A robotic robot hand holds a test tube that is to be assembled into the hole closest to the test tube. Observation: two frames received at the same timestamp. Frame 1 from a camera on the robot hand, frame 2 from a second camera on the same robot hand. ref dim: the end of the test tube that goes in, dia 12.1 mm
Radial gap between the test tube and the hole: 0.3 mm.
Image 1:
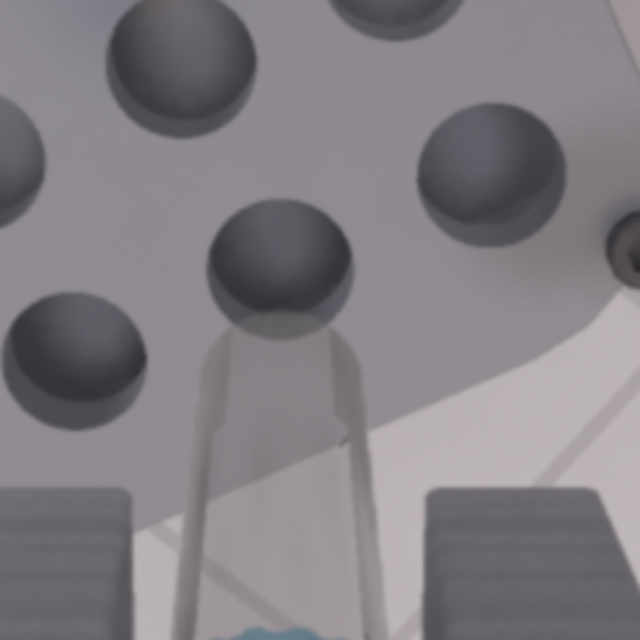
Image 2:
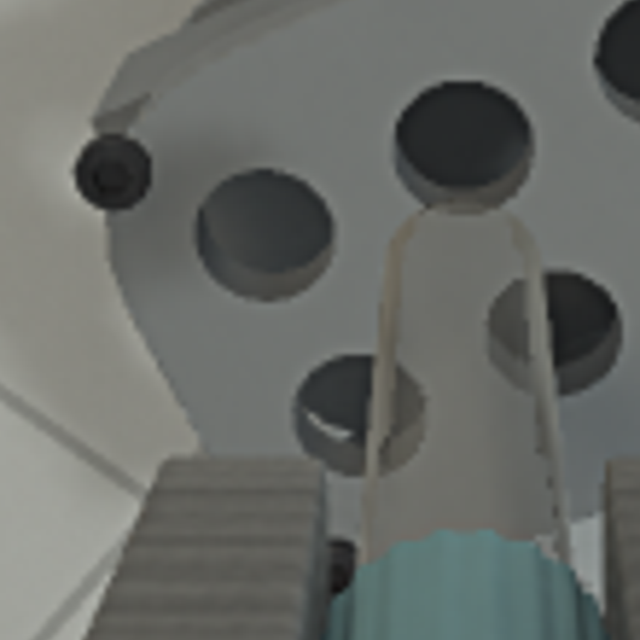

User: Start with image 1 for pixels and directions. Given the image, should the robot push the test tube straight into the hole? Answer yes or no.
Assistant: Yes. It's lined up and straight, so slide it straight in.
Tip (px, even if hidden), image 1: (280, 385)
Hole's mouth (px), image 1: (280, 270)
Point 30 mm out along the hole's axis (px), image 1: (280, 386)
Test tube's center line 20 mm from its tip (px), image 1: (280, 488)
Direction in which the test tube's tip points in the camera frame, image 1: [0.00, -0.28, 0.96]
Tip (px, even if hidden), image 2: (462, 268)
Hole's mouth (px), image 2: (463, 148)
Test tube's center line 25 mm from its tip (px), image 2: (463, 405)
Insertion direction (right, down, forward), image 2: [0.00, -0.34, 0.94]
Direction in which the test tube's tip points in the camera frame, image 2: [0.00, -0.34, 0.94]
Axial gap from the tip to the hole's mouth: 30 mm
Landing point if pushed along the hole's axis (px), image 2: (463, 148)
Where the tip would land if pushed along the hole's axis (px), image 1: (280, 270)
